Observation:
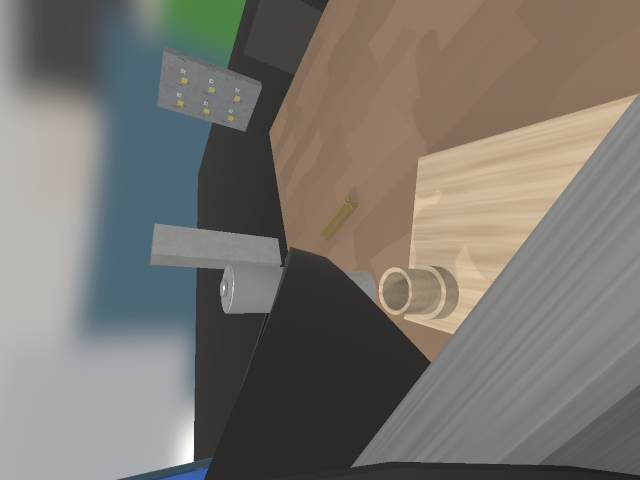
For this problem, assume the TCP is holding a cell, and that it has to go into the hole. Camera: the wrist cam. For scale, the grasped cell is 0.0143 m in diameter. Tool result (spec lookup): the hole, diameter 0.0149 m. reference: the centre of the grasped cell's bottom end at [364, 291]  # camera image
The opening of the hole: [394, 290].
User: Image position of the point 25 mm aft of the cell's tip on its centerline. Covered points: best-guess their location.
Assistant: [303, 289]
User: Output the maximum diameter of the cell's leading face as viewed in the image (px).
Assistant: 39
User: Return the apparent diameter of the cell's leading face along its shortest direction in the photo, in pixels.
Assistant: 24
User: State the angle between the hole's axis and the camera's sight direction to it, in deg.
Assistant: 46.4
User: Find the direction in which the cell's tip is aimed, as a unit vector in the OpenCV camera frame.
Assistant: [0.87, 0.09, 0.48]
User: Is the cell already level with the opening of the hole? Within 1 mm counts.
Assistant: no
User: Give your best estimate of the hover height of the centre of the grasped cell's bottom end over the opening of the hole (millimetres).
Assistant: 15.6
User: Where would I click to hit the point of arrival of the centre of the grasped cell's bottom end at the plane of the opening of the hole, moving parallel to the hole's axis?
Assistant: [396, 292]
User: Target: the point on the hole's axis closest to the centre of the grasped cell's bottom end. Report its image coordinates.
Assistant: [363, 289]
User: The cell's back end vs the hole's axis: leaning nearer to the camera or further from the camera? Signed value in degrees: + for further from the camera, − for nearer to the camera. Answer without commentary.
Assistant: 1.1
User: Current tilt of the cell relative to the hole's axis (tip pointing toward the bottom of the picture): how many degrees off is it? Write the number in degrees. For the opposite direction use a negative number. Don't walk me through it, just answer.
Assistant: -0.8
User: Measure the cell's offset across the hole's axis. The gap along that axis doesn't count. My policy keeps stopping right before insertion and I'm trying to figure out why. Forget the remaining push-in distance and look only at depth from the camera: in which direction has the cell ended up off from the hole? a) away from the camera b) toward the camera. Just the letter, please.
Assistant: b
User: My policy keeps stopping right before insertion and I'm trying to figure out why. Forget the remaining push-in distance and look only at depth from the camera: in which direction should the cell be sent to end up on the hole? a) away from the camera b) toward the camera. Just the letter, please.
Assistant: a
